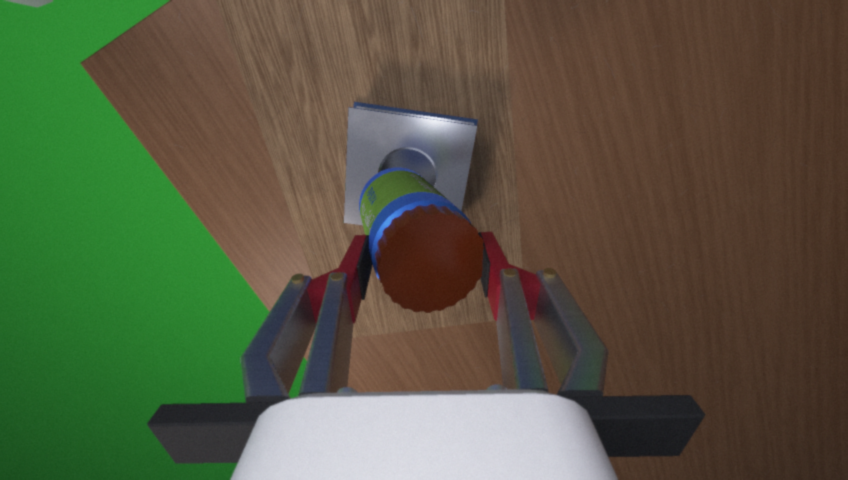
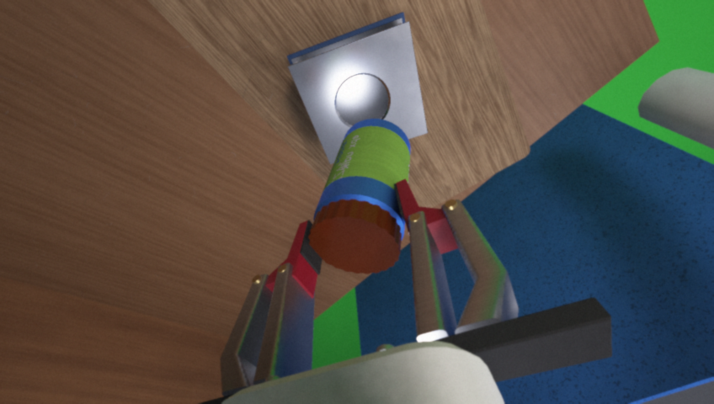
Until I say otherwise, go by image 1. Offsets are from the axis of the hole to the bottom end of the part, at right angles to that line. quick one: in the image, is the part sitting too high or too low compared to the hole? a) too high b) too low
a
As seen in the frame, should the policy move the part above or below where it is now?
Below
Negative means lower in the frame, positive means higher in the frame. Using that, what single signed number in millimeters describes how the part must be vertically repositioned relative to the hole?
-3.1 mm
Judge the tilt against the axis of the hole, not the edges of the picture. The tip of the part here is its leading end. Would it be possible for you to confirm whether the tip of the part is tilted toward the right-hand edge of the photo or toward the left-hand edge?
It is tilted toward the left-hand edge.
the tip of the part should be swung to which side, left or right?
right
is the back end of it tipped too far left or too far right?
right
